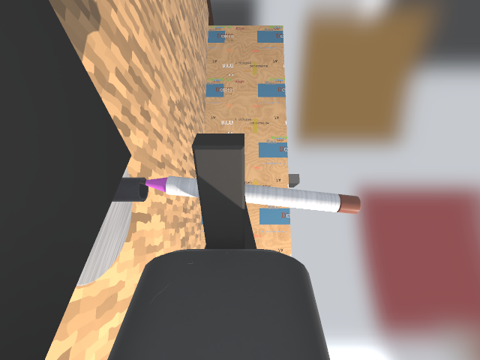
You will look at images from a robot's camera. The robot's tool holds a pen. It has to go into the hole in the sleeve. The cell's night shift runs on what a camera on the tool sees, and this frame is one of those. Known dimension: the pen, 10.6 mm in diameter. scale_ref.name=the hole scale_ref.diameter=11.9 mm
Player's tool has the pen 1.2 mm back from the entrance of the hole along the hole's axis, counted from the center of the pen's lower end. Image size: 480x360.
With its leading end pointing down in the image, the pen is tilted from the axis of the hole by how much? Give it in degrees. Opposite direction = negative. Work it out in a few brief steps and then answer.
Leading end at (139, 181)
50 mm back along its center line: (226, 191)
If it were straight, that would be at (227, 181)
The difference has a component of 9.4 px down in the image
At about 1.75 px/mm, that's 9.4 / 1.75 = 5.4 mm
Its tail end leans asin(5.4 / 50) = 6° that way, so its leading end points up in the image
=> -6
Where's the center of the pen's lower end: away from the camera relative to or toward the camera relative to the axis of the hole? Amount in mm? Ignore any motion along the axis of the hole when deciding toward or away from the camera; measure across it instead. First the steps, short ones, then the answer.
Leading end at (139, 181), hole at (143, 189)
Gap along the axis ≈ 1.2 mm
Pushed straight in, it lands at (137, 181)
Its miss has a component of 6.4 px toward the camera
Scale that way ≈ 0.76 px/mm
Offset = 6.4 / 0.76 = 8.4 mm
=> toward, 8.4 mm
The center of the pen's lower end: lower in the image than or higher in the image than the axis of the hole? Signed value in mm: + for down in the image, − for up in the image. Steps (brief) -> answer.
Leading end at (139, 181), hole at (143, 189)
Gap along the axis ≈ 1.2 mm
Pushed straight in, it lands at (137, 181)
Its miss has a component of 7.6 px up in the image
Scale that way ≈ 1.71 px/mm
Offset = 7.6 / 1.71 = 4.4 mm
=> -4.4
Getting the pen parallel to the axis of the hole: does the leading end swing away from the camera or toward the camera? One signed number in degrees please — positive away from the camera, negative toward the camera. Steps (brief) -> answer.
If it were straight, the pen would be seen about 66° from end-on
It's seen about 68° from end-on
Its tail end leans 68 - 66 = 2° away from the camera, so its leading end points toward the camera
=> 2
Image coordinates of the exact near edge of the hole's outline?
(139, 189)
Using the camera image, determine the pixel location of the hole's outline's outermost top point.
(143, 179)
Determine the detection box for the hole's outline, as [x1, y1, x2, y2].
[139, 179, 147, 199]
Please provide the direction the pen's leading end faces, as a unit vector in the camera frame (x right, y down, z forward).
[-0.99, -0.11, -0.03]
